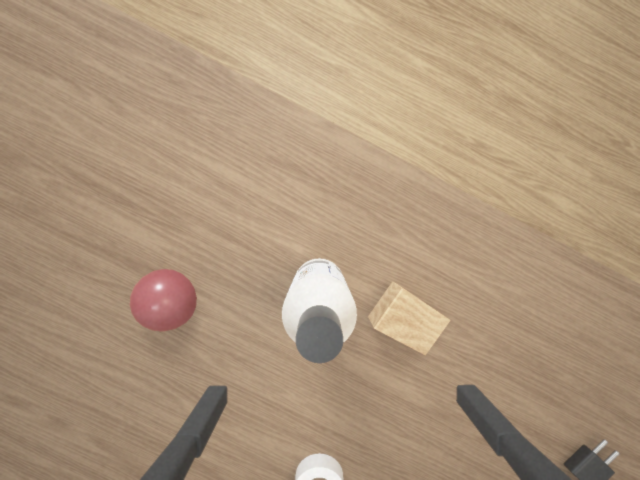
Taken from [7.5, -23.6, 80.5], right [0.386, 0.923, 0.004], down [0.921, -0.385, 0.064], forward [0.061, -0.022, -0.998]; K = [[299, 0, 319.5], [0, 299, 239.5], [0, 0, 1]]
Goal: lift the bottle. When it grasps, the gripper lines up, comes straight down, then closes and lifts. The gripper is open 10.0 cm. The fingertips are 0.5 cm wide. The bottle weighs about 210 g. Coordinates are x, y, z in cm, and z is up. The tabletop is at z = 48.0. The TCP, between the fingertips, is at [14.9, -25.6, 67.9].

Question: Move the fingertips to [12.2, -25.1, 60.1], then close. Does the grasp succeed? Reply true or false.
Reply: false

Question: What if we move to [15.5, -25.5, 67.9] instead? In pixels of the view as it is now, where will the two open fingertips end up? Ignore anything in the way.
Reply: [234, 405] and [461, 404]

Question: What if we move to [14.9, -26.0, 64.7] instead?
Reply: [238, 363] and [422, 362]

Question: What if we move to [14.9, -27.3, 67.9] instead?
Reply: [192, 409] and [419, 408]
